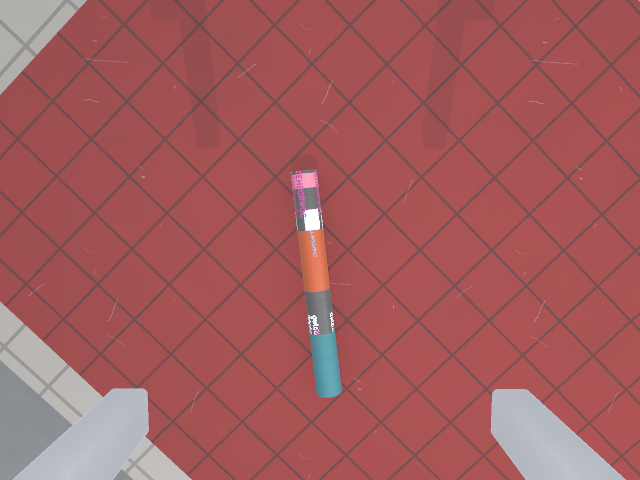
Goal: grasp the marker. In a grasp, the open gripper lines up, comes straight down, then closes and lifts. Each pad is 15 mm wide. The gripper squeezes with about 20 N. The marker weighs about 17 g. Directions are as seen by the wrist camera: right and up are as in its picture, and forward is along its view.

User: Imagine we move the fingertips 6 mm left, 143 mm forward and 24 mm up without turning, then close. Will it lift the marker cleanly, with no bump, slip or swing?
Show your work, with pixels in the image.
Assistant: Open fingertips: (227, 283) and (392, 284)
Their height above the table: 5 mm
Way in: clear.
The fingers overlap it by 11 mm from their tips.
Width at the pads: 16 mm
Once gripped, the pads press on it head-on.
Weight: about 17 g
Center of mass: (316, 284), 0 mm horizontally from the middle of where it's gripped
The pads can hold that.
Answer: Yes

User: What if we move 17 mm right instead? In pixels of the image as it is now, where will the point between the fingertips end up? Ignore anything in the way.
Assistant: (375, 410)

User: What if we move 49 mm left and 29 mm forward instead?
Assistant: (188, 380)

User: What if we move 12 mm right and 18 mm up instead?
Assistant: (357, 350)

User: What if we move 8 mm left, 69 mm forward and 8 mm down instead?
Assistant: (303, 369)
